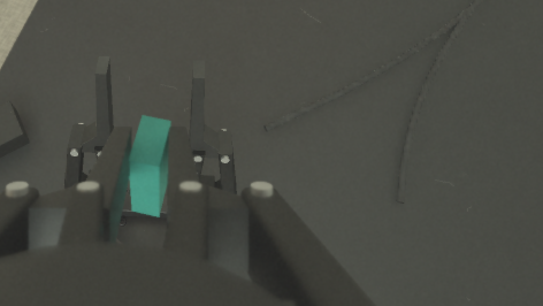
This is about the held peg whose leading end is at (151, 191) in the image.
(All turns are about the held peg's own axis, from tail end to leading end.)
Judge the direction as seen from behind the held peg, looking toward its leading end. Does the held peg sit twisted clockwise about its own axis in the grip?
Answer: yes
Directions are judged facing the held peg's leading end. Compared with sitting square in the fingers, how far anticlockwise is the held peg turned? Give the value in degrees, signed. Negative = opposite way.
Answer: 13
